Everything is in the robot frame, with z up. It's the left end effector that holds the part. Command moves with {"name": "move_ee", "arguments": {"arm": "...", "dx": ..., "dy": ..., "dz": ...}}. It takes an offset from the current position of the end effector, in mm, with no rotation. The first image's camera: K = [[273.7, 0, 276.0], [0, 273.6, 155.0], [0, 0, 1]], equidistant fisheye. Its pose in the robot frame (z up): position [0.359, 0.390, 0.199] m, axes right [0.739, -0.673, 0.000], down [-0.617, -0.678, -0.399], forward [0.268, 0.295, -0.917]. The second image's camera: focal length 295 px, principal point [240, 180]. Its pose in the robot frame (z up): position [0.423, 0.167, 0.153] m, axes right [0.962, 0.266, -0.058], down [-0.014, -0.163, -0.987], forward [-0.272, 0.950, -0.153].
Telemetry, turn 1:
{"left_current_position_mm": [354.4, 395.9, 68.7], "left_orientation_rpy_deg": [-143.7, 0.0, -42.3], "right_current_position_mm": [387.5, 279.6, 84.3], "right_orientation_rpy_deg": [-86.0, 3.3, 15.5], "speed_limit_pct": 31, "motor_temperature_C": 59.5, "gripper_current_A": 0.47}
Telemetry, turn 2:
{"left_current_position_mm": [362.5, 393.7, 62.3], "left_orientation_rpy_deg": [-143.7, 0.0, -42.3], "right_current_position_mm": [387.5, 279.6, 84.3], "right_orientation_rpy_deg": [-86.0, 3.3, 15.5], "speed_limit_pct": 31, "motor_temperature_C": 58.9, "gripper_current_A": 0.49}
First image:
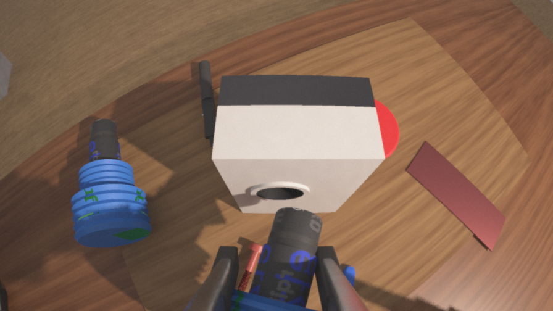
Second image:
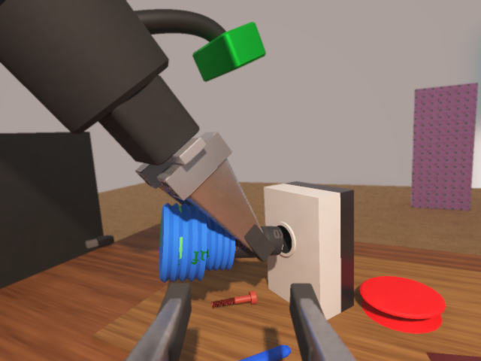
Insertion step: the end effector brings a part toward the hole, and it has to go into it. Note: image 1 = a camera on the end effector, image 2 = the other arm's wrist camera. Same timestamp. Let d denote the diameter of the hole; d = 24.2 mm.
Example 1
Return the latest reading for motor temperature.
58.9 C
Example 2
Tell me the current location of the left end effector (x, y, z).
[362.5, 393.7, 62.3]
